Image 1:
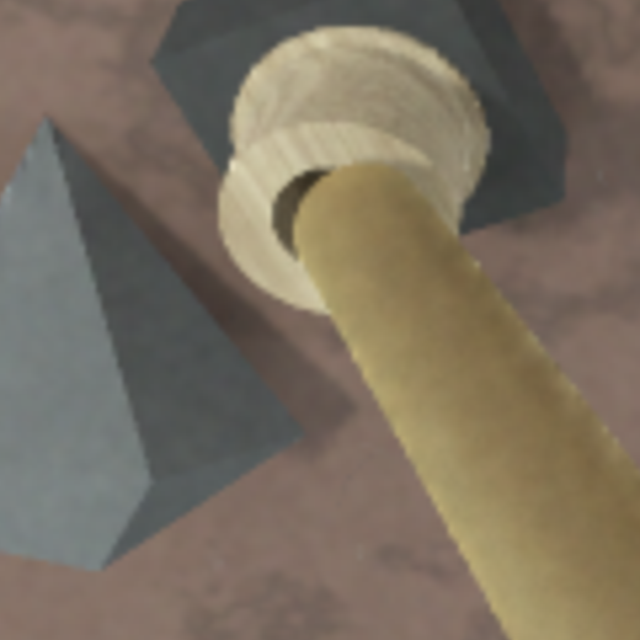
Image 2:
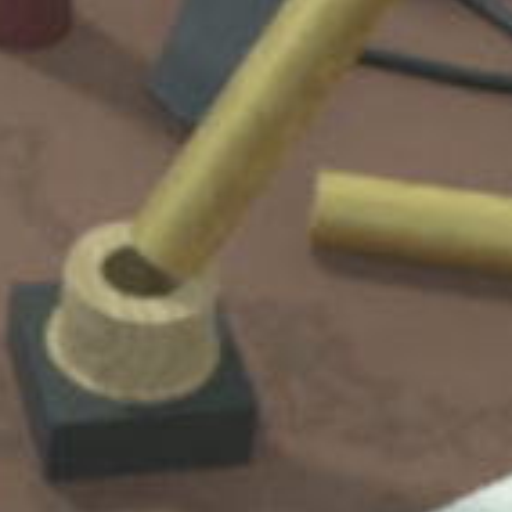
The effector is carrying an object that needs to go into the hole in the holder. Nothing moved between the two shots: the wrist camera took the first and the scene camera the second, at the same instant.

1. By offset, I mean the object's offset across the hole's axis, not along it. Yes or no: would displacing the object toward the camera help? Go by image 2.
Yes
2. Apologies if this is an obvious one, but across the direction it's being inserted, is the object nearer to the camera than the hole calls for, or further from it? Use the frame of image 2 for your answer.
further
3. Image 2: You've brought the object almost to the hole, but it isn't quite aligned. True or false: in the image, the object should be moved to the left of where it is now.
True
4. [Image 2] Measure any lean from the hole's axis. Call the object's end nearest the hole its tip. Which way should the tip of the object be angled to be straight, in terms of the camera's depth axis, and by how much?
Away from the camera, 12°
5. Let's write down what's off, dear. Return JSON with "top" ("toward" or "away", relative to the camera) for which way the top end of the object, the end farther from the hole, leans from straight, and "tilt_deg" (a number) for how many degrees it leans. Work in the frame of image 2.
{"top": "away", "tilt_deg": 12}
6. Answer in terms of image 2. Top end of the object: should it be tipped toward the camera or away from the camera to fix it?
toward
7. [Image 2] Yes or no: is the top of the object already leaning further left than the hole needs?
no
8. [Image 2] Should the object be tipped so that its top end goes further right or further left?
left
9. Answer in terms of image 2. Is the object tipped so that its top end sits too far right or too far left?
right
